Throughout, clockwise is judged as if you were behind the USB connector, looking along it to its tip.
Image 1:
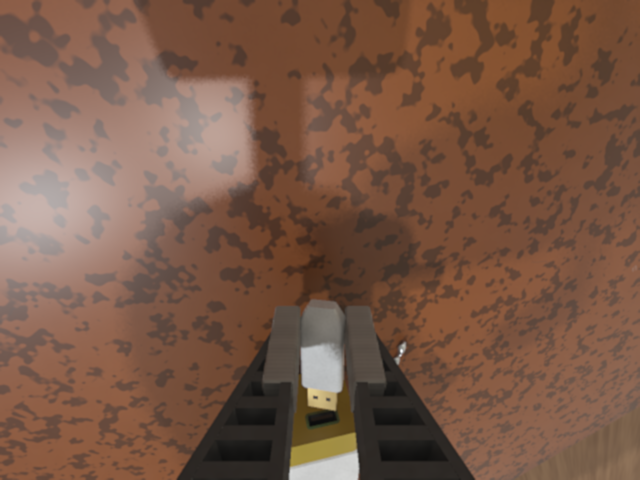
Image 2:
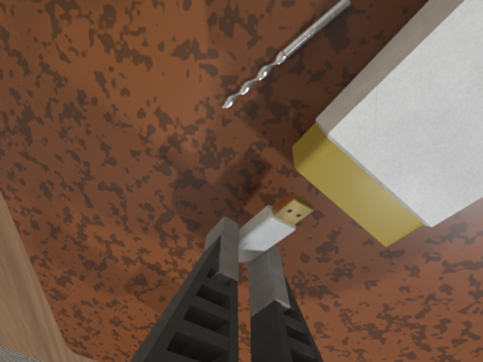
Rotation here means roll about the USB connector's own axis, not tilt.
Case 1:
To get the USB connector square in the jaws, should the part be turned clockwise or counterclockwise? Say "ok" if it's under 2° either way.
counterclockwise
